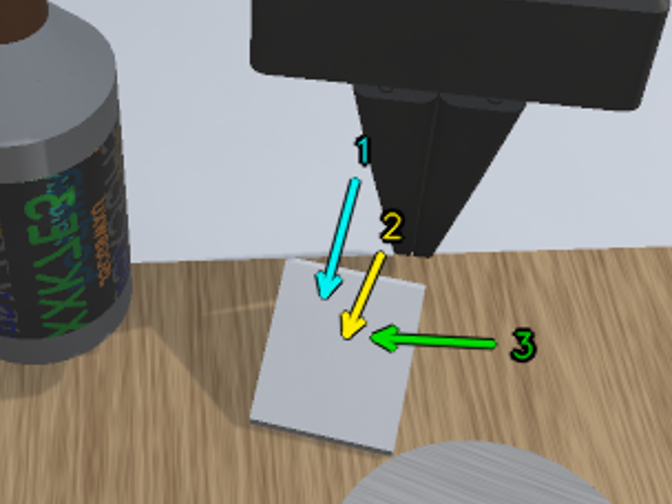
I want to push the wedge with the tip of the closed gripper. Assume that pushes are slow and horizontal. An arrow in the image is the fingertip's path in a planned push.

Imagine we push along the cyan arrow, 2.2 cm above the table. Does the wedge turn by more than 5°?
Yes.
